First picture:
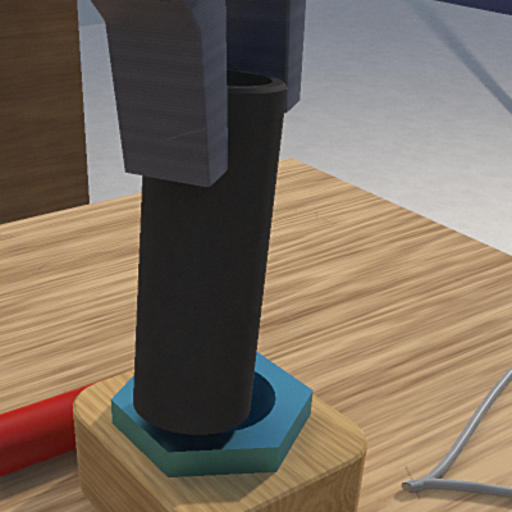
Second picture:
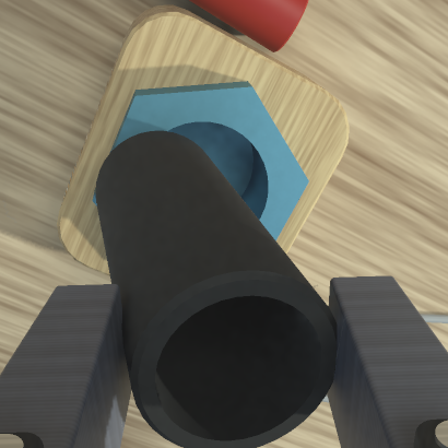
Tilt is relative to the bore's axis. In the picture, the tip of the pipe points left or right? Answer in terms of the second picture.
left
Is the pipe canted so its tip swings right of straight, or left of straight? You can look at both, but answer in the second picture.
Left
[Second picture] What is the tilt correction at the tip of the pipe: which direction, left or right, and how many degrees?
Right, 6.9°
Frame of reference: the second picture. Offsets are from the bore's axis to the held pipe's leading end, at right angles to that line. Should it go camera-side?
No.
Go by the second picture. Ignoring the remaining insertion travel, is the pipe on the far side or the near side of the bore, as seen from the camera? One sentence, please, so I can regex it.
It is on the near side.
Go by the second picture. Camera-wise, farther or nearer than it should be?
Nearer
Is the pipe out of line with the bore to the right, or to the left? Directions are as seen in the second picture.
left
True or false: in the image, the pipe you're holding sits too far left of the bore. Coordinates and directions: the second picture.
True
